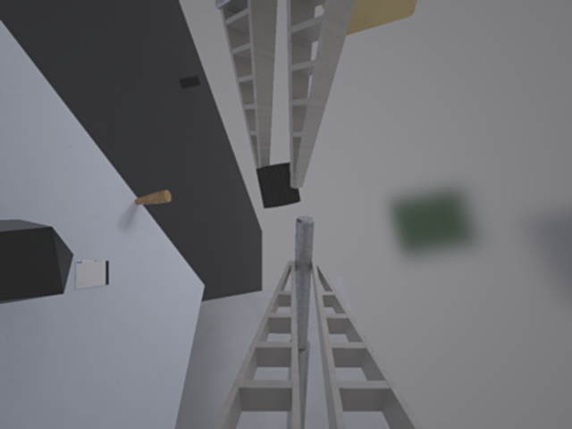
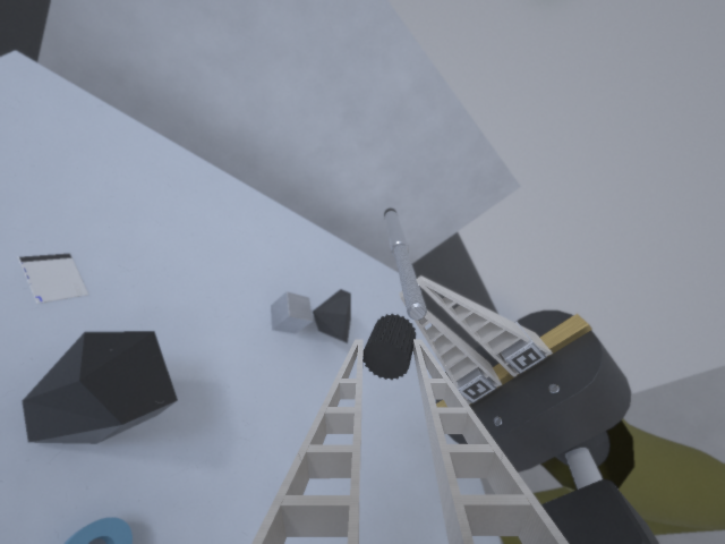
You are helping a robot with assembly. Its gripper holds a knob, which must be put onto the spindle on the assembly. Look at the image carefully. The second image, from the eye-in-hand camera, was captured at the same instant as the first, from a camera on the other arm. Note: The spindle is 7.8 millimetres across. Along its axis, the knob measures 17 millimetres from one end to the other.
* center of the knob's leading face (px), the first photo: (282, 204)
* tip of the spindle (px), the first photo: (305, 218)
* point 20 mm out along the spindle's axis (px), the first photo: (307, 170)
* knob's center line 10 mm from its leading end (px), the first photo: (277, 181)
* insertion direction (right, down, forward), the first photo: [-0.03, 0.95, 0.30]
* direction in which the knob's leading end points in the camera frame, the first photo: [0.18, 0.98, 0.11]
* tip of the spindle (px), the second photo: (417, 313)
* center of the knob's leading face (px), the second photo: (395, 331)
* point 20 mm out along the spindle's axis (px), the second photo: (426, 346)
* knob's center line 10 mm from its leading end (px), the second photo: (389, 348)
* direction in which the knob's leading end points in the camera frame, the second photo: [0.27, -0.39, 0.88]
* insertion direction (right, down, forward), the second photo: [-0.01, -0.40, 0.92]
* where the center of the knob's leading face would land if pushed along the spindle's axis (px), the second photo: (394, 323)
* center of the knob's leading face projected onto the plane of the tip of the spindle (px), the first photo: (282, 215)
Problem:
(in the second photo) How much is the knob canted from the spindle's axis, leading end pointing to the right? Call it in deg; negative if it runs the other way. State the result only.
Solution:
+16
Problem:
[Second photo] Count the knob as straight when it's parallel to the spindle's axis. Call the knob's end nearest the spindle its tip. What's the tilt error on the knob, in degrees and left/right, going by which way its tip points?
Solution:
16° right
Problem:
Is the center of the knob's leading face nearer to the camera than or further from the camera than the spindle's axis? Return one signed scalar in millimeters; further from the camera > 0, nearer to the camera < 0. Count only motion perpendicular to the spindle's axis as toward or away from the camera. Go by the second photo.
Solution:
+3.0
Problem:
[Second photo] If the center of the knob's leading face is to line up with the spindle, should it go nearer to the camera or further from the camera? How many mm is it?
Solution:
nearer, 3.0 mm
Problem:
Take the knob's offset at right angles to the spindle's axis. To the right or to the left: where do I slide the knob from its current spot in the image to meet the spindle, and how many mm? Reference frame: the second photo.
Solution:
To the right, 9.8 mm
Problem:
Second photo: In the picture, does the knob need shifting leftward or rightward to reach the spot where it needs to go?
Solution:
It needs shifting rightward.
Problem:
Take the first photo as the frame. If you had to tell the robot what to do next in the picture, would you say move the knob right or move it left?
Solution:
I'd say move it right.
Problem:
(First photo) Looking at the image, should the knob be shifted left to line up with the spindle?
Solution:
No
